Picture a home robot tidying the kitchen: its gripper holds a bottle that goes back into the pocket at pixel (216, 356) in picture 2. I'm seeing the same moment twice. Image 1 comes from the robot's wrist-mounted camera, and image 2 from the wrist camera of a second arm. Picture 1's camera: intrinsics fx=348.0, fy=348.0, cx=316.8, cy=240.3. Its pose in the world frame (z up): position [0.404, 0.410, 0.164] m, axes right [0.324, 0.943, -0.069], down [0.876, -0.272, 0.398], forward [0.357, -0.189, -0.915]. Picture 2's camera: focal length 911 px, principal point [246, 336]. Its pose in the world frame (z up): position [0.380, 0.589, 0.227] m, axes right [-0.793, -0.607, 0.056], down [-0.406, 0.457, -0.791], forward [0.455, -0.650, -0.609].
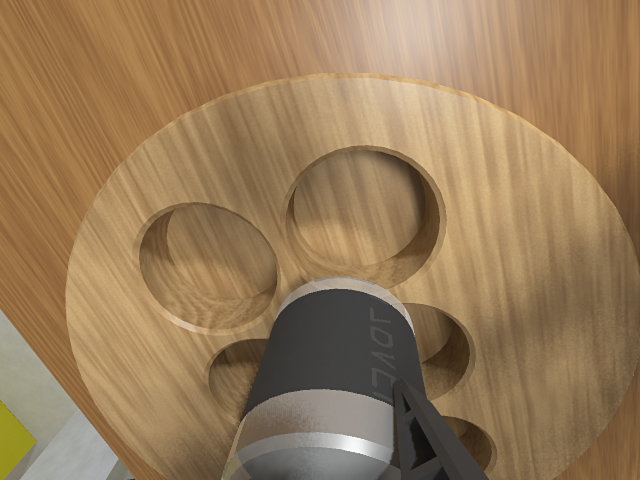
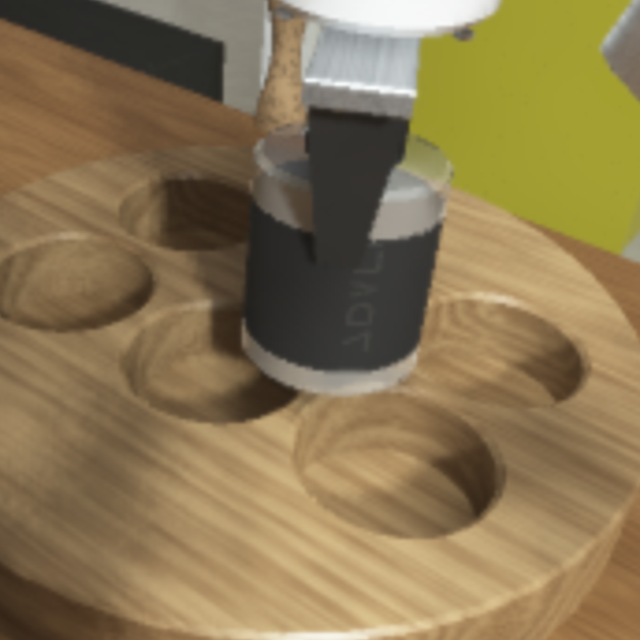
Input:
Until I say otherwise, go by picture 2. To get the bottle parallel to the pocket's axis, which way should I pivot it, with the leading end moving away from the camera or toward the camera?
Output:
away
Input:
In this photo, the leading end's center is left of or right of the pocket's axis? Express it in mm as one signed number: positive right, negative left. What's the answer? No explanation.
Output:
+36
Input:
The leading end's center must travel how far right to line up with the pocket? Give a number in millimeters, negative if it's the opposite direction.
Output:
-36
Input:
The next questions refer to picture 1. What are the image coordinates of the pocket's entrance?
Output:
[403, 362]
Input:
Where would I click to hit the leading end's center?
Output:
[343, 331]
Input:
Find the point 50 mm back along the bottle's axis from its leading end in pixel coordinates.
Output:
[334, 448]
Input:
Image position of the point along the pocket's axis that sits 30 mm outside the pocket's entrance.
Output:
[415, 417]
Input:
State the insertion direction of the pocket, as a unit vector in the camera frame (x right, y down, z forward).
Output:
[0.07, -0.40, 0.91]
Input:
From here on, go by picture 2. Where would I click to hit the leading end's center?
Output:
[328, 346]
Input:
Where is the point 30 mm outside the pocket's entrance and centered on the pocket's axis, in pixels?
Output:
[219, 281]
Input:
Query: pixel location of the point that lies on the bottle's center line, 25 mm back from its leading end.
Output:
[337, 279]
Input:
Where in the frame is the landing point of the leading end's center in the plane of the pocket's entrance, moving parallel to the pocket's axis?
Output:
[325, 367]
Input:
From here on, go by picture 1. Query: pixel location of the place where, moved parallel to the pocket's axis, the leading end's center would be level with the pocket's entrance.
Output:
[343, 318]
